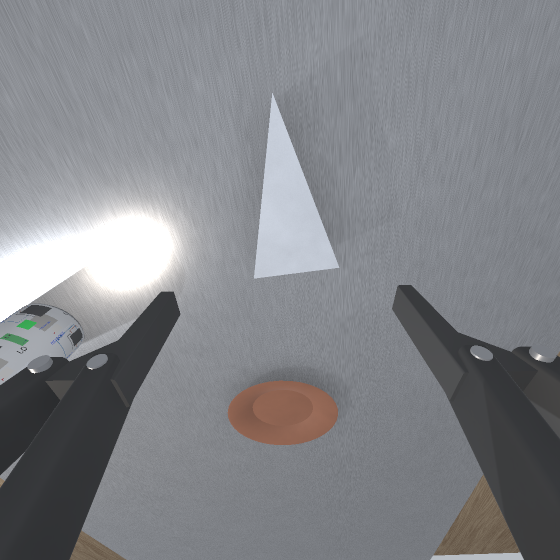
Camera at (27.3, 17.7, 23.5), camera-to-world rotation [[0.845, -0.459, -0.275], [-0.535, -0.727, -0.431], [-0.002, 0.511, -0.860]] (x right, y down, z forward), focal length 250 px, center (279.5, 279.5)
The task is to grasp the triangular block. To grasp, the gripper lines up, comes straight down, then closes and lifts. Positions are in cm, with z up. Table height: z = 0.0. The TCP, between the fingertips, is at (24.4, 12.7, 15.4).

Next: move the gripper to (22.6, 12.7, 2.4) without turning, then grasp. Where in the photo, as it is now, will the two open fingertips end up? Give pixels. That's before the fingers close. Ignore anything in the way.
(215, 223) and (315, 220)

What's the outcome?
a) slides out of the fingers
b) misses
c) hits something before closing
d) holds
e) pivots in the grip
c

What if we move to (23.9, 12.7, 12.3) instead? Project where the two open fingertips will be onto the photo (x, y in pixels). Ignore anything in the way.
(191, 271) and (360, 267)

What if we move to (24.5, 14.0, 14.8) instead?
(160, 269) and (380, 263)
